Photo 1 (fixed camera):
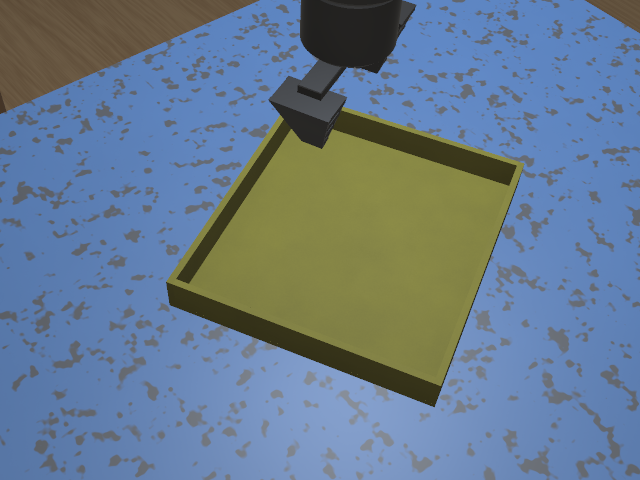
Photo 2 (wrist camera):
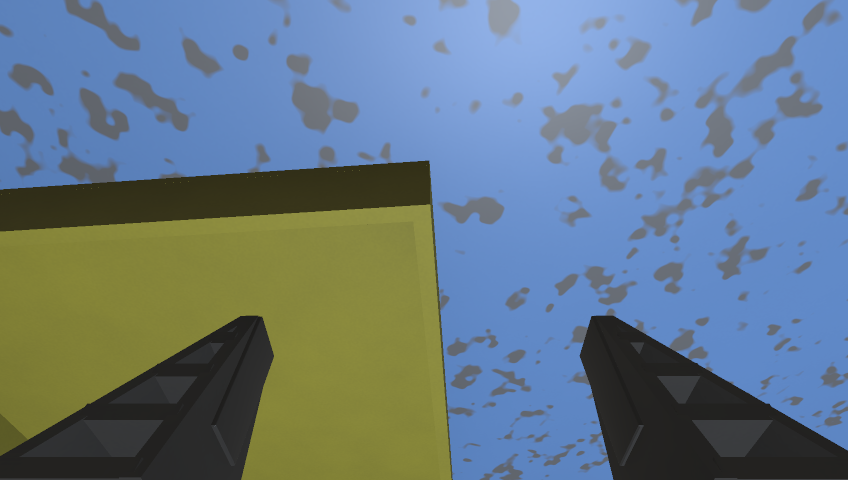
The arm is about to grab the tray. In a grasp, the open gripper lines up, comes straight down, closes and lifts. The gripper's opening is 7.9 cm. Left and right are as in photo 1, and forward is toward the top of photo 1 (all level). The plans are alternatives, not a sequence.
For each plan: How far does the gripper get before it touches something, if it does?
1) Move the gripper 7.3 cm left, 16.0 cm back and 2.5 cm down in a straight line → About 3.7 cm
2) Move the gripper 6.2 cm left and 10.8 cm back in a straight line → All the way
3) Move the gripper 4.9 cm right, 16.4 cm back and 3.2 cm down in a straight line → About 4.8 cm
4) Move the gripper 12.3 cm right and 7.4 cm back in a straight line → All the way
